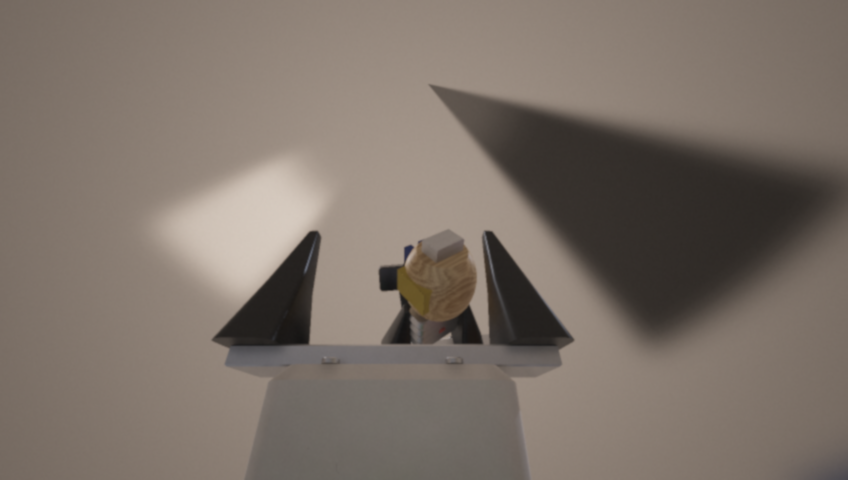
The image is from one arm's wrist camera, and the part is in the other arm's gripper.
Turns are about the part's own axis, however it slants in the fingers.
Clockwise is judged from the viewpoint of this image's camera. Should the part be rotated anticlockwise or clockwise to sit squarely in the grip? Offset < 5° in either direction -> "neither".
Clockwise
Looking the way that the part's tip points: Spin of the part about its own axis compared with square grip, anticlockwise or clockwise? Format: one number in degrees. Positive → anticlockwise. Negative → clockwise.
-29
